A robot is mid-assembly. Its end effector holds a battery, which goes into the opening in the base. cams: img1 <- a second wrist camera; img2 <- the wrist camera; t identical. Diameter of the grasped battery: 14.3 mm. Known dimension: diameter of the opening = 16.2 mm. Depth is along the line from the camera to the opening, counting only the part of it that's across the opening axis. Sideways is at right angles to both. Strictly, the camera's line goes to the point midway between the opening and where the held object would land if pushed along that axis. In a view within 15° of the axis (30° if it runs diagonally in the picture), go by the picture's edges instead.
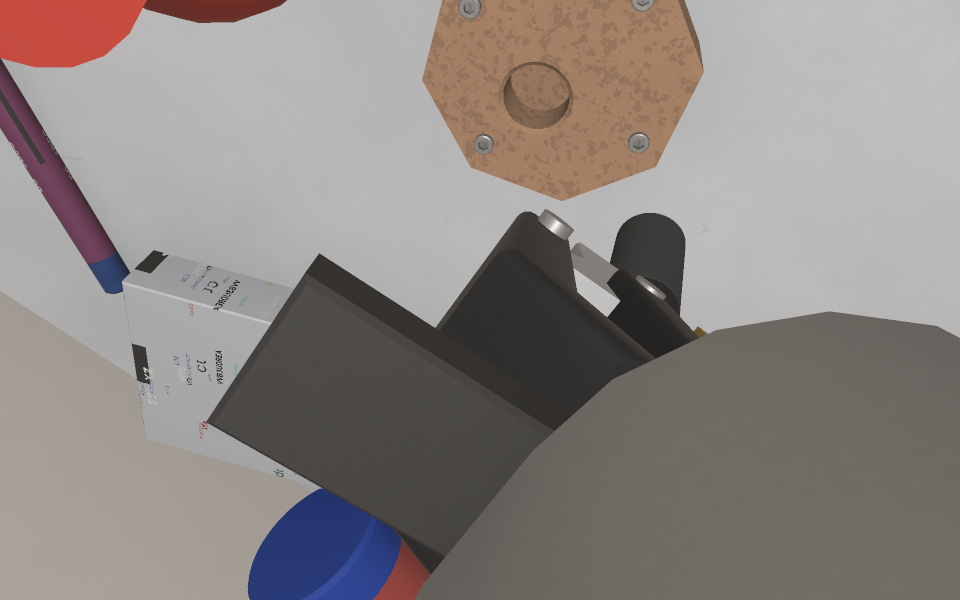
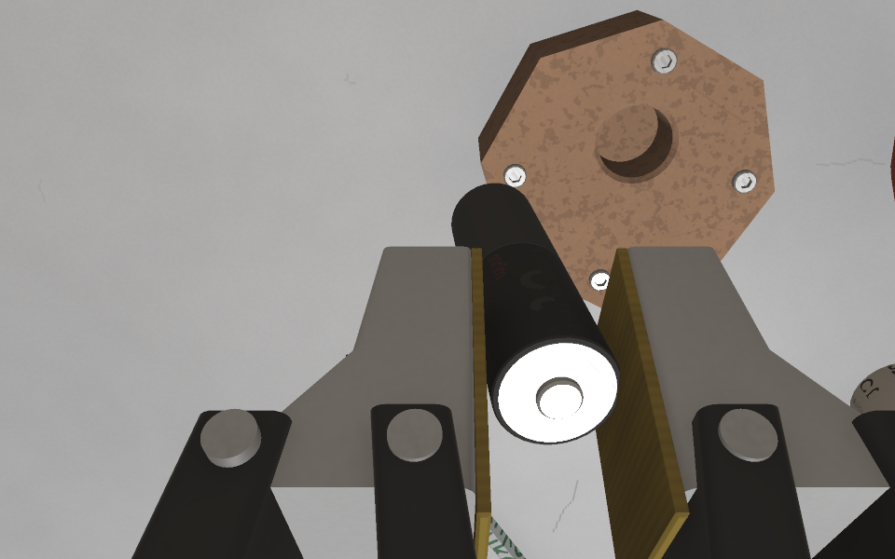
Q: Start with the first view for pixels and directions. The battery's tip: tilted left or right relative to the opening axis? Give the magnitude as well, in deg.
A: right, 5°
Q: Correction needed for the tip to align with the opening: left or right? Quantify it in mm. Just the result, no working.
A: left, 30.5 mm
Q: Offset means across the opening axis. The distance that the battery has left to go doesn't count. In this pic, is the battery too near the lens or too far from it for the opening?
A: Too far
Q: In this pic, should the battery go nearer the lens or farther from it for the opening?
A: Nearer
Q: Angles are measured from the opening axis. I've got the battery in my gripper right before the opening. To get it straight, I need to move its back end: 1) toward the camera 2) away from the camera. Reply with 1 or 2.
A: 2
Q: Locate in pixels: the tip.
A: (650, 242)
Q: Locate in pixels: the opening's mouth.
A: (535, 99)
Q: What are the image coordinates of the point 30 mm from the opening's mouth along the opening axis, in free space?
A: (516, 152)
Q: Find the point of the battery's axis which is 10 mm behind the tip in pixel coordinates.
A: (646, 266)
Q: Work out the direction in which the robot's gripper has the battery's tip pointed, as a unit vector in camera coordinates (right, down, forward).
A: [0.26, -0.53, 0.81]
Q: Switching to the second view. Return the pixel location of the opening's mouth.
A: (636, 143)
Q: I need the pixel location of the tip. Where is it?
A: (492, 221)
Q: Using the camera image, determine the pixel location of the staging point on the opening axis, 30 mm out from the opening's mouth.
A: (676, 188)
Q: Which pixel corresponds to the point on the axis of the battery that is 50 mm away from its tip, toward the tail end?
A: (557, 394)
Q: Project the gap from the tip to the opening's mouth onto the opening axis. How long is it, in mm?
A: 36.0 mm
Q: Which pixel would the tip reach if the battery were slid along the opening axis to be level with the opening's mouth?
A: (484, 161)
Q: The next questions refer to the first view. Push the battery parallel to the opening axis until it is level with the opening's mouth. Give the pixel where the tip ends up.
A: (651, 166)
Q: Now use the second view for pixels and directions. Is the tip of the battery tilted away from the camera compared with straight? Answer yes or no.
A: no
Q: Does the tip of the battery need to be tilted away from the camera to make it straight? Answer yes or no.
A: yes
